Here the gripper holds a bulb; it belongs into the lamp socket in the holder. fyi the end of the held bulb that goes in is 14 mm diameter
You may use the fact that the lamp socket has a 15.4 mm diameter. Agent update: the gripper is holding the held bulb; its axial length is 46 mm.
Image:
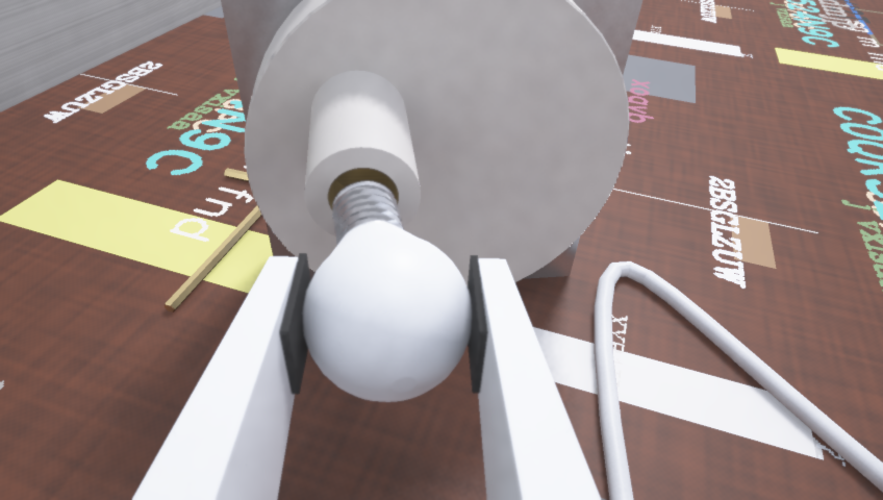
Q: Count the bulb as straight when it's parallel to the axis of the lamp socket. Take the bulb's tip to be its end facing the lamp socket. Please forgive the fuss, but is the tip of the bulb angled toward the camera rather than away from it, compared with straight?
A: Yes
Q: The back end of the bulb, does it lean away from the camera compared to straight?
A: Yes
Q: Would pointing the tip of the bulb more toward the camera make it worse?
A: Yes
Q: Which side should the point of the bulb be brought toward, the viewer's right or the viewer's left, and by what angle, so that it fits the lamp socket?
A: The viewer's right, 6°
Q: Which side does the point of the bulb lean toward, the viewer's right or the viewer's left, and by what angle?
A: The viewer's left, 6°
